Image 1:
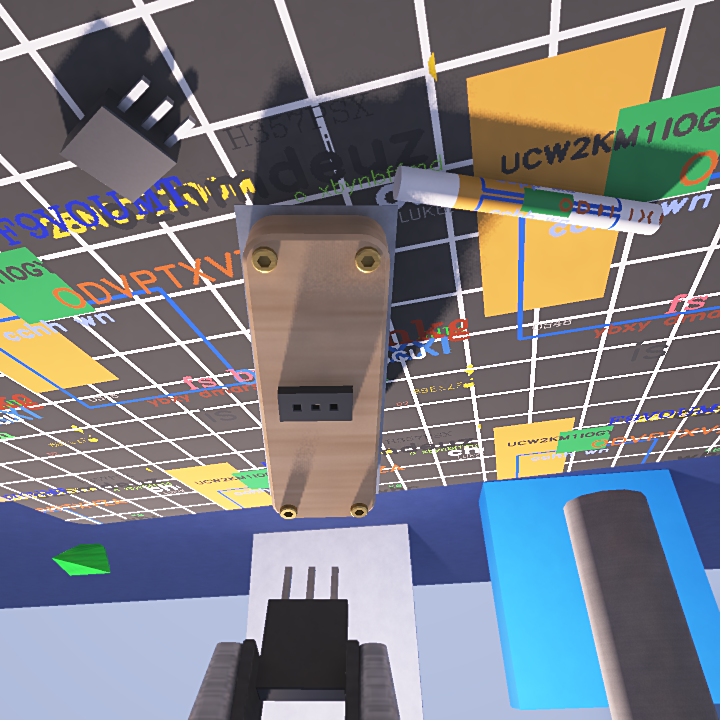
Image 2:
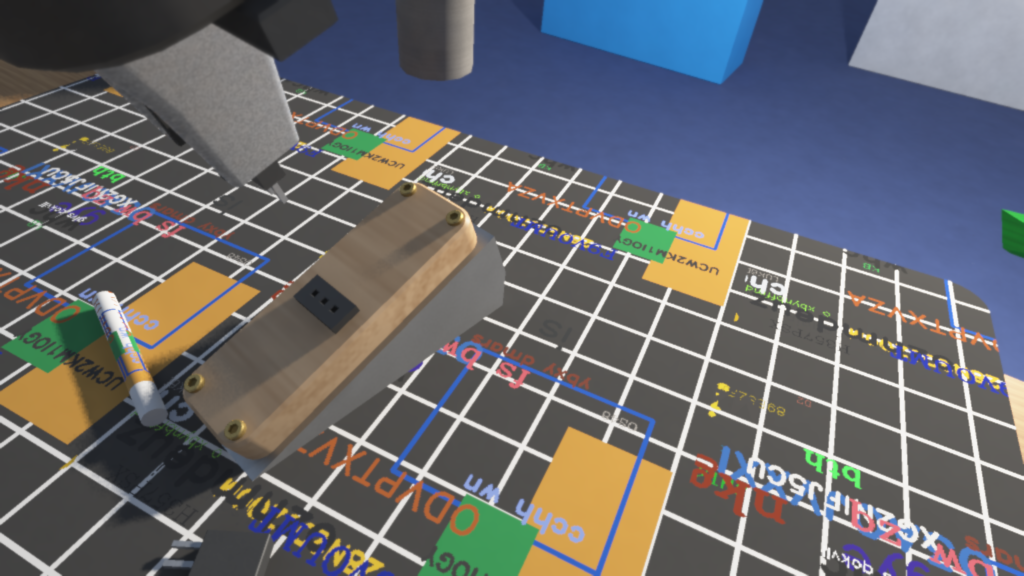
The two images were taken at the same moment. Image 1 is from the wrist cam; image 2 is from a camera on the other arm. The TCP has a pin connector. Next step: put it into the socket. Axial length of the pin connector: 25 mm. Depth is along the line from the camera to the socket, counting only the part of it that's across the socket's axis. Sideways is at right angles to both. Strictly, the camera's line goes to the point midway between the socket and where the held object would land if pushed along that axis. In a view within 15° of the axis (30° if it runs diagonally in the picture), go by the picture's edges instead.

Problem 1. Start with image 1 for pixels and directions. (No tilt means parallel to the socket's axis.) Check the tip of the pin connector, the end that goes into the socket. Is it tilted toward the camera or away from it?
Toward the camera

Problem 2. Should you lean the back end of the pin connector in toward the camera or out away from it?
toward

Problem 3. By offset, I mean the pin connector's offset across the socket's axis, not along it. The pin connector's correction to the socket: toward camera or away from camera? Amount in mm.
Toward camera, 7.6 mm.

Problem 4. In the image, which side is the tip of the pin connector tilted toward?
Right

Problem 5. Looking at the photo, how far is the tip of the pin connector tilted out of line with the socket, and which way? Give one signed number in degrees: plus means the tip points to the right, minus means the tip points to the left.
3°
